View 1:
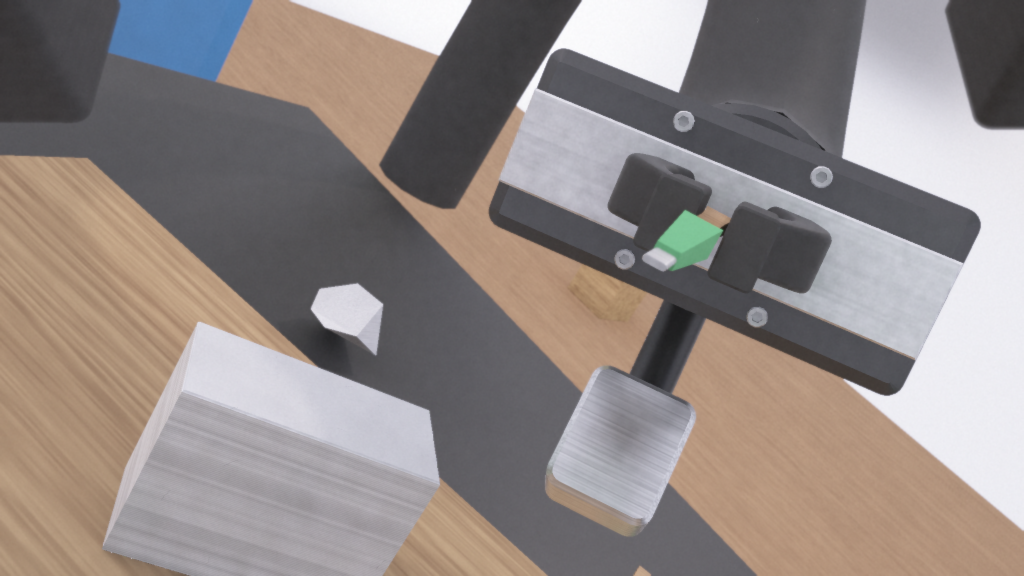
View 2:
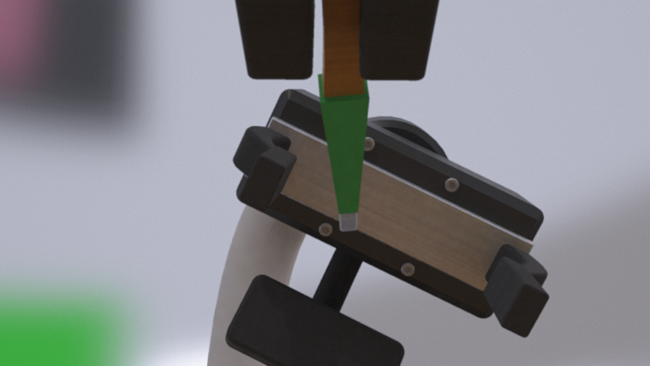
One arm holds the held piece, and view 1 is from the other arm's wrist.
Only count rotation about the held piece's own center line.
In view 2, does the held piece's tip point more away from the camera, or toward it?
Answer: Away
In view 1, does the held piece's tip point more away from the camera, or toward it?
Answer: Toward
